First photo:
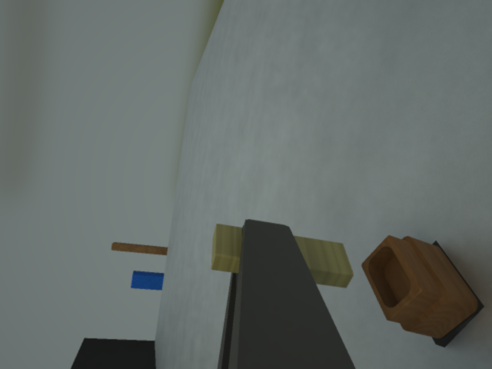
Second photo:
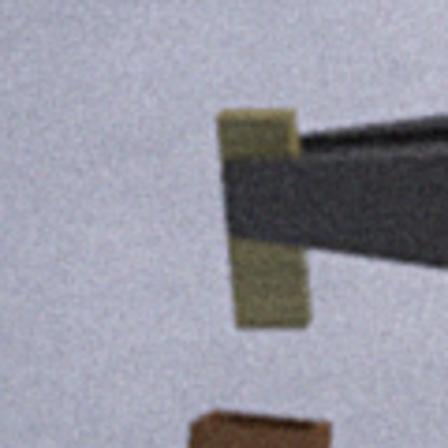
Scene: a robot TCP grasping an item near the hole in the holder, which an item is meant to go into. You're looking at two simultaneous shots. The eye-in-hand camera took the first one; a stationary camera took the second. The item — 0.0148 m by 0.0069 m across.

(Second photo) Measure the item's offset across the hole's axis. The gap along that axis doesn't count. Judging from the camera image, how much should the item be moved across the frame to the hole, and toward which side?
1.1 mm toward the left

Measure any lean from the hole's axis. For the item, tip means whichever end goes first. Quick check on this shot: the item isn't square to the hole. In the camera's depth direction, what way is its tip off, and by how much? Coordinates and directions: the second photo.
Away from the camera, 12°

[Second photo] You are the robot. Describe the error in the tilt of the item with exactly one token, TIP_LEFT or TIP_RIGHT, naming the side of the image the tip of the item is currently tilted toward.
TIP_RIGHT
